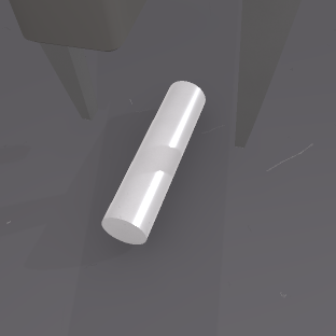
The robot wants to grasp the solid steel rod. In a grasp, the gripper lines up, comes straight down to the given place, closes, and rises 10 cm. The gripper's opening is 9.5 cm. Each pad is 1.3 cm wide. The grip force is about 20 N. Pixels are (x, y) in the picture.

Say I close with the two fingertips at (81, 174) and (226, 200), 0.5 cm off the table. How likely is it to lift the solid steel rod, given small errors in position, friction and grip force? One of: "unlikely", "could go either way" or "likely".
likely
